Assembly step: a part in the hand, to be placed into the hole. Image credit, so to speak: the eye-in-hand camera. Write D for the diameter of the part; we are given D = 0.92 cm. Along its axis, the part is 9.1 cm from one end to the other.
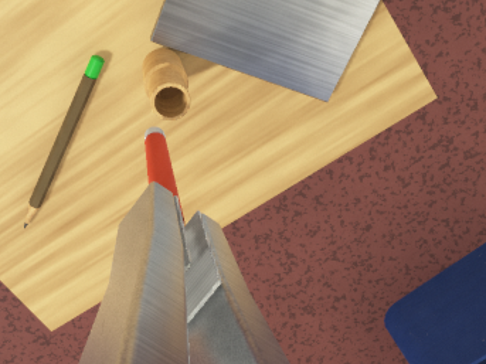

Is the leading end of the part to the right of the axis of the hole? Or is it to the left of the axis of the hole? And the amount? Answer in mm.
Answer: left, 9.8 mm

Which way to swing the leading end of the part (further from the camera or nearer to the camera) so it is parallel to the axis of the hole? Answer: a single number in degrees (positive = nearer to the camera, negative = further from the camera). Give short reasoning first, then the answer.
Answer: If it were straight, the part would be seen about 25° from end-on
It's seen about 18° from end-on
Its tail end leans 25 - 18 = 7° nearer to the camera, so its leading end points further from the camera
=> 7

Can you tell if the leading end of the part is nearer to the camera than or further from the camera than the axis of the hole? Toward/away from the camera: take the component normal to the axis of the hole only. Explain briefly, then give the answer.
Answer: Leading end at x=154, y=135, hole at x=170, y=102
Gap along the axis ≈ 5.8 mm
Pushed straight in, it lands at x=153, y=130
Its miss has a component of 24.8 px further from the camera
Scale that way ≈ 2.04 px/mm
Offset = 24.8 / 2.04 = 12.2 mm
=> further
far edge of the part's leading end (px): x=155, y=143
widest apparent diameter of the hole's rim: 33 px
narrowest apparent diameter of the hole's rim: 30 px
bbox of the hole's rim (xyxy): [154, 86, 186, 117]
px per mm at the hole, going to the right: 2.2
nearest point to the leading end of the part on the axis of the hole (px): x=171, y=106
